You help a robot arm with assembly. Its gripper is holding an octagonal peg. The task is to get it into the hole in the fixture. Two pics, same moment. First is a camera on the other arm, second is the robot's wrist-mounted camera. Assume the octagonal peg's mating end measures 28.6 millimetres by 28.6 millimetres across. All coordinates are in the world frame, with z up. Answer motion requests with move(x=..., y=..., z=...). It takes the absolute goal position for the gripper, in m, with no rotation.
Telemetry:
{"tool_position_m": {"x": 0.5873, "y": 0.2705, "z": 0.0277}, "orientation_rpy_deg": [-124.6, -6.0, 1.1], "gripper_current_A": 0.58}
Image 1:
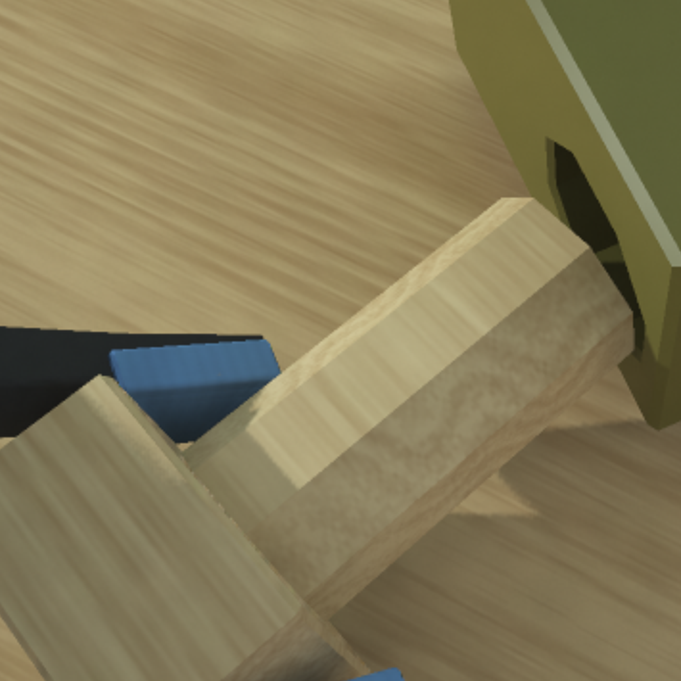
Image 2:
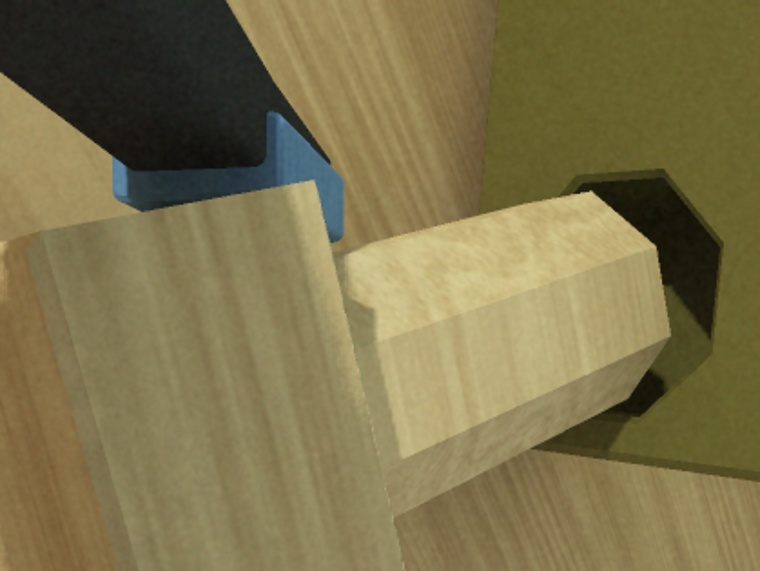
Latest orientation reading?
[-124.6, -6.0, 1.1]
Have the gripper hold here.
move(x=0.5873, y=0.2705, z=0.0277)
